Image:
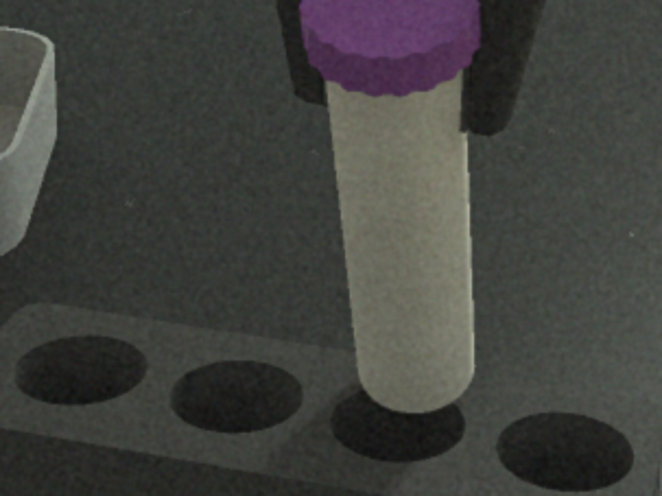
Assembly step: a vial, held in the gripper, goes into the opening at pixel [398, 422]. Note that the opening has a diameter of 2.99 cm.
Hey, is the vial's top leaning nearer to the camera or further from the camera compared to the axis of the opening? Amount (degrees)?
nearer, 21 deg
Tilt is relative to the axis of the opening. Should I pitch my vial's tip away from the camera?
No.
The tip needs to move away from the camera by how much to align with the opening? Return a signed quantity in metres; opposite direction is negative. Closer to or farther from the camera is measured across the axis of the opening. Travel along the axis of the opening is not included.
-0.0157
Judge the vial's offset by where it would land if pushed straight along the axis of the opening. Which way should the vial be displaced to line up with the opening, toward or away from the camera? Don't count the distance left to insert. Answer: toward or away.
toward
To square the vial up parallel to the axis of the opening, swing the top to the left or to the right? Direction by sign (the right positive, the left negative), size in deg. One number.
+4
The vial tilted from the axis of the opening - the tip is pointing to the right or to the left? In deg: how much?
right, 4 deg
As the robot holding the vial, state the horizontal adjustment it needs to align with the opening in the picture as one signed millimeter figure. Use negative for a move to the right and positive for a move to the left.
+3.6 mm
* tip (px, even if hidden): (416, 367)
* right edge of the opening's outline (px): (465, 425)
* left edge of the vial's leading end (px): (364, 367)
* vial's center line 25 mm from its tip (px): (411, 296)
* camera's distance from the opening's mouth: 37.6 cm
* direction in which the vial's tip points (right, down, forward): [0.02, 0.73, 0.68]
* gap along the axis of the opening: 0.0046 m
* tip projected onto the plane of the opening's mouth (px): (415, 384)
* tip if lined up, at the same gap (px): (398, 404)
